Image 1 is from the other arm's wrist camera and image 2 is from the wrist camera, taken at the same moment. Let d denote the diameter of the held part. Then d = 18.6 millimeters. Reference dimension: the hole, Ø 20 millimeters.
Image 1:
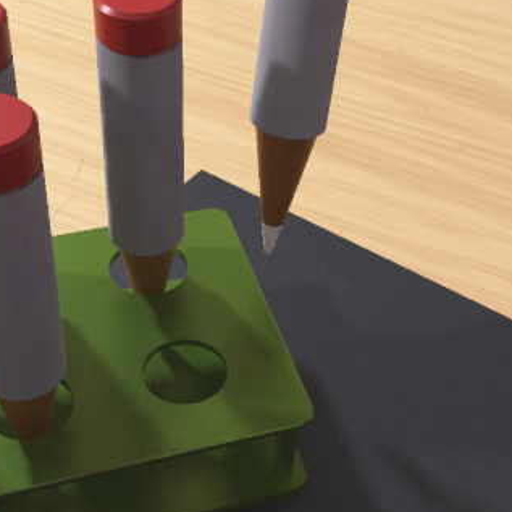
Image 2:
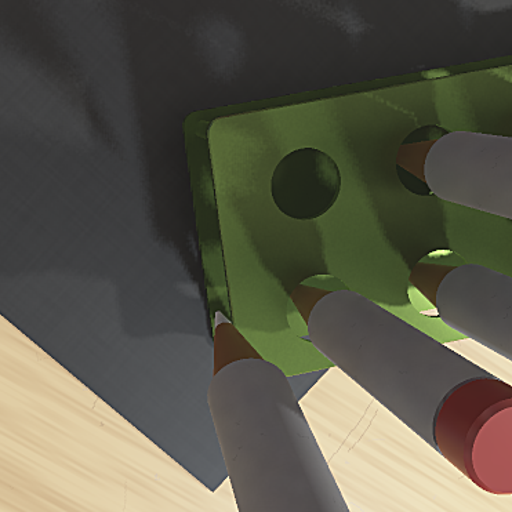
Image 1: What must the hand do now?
Tilt the held part's tail end 5° left and 11° towards the camera, pivoting on its leading end. Shift the held part 19.4 mm left and 38.1 mm towards the camera. Then slide it straight in.
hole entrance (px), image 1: (184, 371)
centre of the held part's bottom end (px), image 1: (267, 251)
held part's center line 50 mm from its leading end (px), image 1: (295, 71)
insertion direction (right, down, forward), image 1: [-0.05, 0.73, 0.68]
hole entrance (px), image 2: (306, 184)
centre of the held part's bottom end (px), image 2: (218, 314)
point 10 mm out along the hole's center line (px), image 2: (322, 189)
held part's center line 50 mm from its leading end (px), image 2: (262, 430)
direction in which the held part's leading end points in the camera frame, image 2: [0.00, -0.32, 0.95]
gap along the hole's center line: 2.9 mm
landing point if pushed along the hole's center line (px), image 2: (215, 310)
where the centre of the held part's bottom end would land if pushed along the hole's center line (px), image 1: (267, 260)
